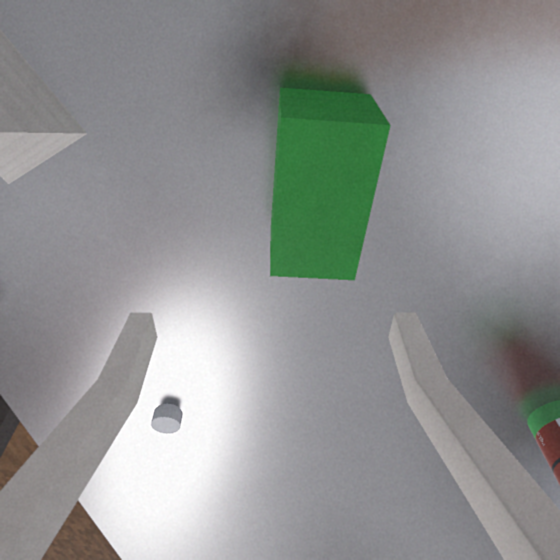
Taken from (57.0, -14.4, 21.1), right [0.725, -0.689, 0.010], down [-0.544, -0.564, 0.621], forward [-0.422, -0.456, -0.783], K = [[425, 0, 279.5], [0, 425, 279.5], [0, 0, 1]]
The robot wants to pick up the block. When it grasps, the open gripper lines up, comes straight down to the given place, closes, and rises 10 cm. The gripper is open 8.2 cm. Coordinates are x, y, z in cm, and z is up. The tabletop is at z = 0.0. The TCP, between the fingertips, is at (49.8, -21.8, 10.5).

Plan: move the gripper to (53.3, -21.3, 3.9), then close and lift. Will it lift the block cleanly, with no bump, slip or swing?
Yes
